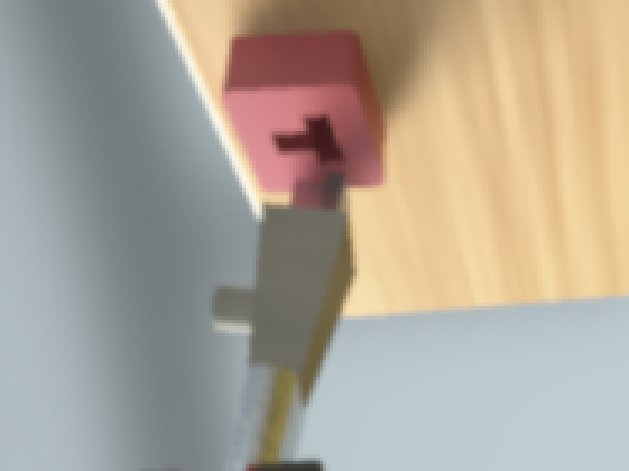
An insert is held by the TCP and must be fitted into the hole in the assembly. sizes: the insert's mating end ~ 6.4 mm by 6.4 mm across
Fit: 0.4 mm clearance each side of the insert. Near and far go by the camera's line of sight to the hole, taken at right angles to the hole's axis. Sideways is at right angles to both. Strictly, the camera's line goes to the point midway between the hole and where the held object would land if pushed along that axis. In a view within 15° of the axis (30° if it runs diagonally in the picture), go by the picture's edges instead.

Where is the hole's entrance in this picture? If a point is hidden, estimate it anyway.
[306, 142]
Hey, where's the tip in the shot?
[322, 188]
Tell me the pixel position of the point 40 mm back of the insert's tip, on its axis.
[265, 443]
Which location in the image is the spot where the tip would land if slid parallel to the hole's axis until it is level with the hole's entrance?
[322, 185]
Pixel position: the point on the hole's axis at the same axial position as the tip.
[306, 144]
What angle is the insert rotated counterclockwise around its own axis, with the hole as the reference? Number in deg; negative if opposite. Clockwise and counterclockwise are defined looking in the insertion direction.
-10.2
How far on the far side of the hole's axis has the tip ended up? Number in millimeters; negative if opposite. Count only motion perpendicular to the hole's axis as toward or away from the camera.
6.5
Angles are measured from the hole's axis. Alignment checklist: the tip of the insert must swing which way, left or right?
left
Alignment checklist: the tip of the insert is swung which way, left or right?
right
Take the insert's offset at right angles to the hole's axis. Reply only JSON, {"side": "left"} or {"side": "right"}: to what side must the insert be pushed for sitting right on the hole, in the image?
{"side": "left"}
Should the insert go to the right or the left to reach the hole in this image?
The left
